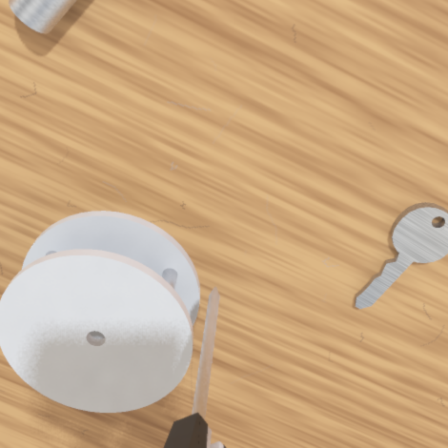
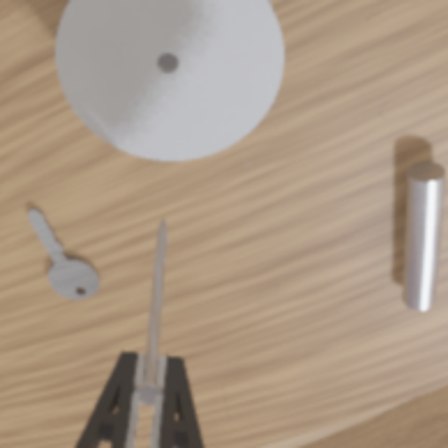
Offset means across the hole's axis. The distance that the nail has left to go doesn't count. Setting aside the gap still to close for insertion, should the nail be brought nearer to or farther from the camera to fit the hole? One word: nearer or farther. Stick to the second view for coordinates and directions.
nearer
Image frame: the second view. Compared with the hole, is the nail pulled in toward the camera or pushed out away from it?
Pushed out
